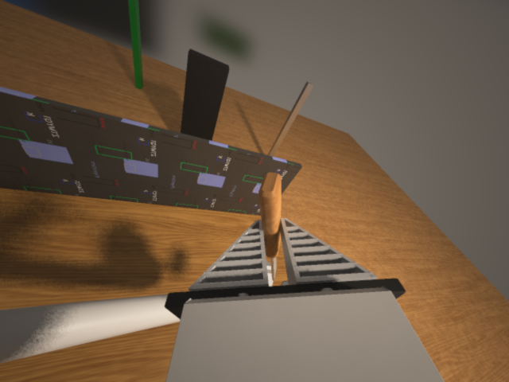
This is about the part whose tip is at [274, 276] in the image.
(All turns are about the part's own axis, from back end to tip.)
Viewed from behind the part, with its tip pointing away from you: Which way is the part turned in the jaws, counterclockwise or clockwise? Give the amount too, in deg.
17° clockwise
